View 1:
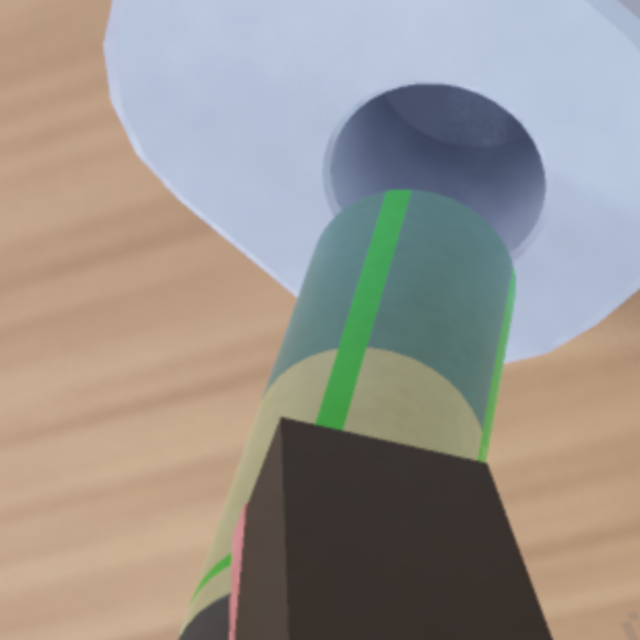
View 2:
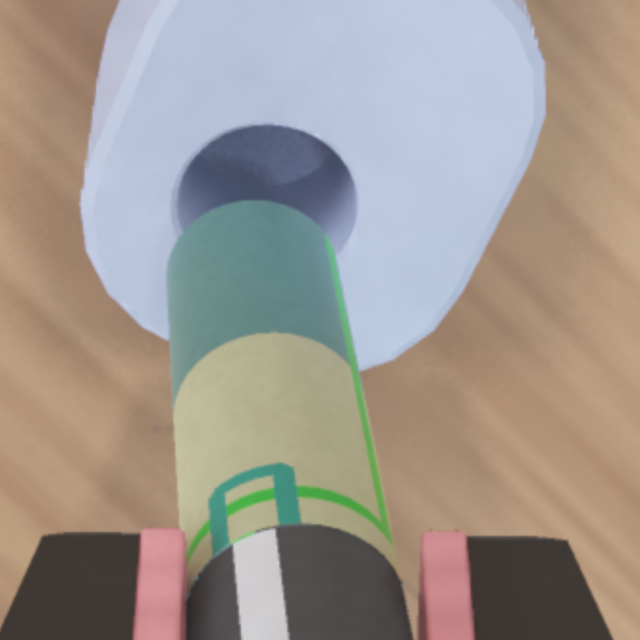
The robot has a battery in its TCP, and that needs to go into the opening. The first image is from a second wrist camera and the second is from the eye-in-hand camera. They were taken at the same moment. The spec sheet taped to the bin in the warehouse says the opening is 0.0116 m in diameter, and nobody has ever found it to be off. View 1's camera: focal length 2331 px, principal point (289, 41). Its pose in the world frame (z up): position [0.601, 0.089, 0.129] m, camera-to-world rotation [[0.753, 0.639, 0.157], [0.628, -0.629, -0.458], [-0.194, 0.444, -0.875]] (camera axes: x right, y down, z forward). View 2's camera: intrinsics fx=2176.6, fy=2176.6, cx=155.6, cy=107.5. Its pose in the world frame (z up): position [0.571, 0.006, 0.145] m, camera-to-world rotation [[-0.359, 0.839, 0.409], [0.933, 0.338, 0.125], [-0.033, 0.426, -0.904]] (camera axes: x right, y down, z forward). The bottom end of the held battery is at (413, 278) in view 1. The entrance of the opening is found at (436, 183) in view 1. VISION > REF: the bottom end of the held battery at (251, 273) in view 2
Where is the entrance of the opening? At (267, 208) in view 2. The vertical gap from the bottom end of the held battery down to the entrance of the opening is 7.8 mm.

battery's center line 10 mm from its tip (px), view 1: (386, 382)
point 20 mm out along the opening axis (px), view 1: (375, 399)
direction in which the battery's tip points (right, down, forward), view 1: [0.18, -0.40, 0.90]
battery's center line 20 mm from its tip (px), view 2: (275, 461)
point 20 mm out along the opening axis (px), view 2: (271, 376)
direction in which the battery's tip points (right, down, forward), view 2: [-0.02, -0.42, 0.90]
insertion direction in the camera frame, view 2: [0.03, -0.43, 0.90]
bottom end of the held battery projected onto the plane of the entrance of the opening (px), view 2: (250, 213)
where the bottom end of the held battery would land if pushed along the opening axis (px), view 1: (435, 200)

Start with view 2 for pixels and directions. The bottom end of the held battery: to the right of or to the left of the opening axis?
left

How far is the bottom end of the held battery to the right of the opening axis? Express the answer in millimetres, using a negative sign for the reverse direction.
-1.1

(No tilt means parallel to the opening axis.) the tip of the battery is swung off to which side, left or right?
left

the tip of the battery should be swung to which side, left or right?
right

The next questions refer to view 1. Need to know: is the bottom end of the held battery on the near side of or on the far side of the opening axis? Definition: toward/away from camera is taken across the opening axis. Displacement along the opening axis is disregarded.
far side

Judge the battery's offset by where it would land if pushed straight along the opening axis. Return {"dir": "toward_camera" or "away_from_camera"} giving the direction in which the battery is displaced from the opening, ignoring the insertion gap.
{"dir": "away_from_camera"}
